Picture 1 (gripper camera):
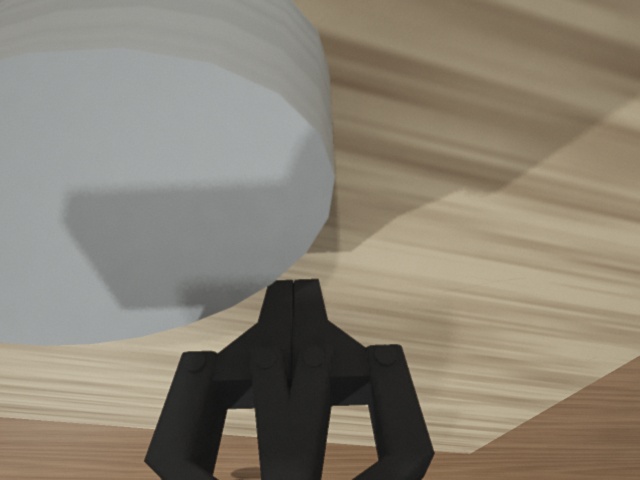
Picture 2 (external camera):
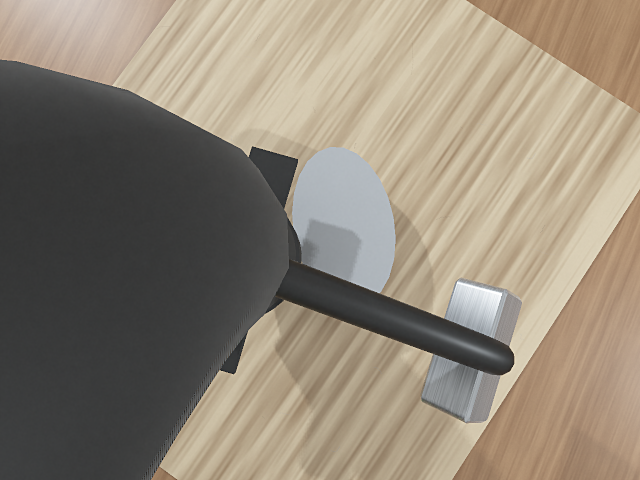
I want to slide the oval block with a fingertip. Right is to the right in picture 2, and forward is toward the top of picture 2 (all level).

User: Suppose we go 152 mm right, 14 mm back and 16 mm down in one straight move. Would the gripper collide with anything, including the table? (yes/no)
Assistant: yes
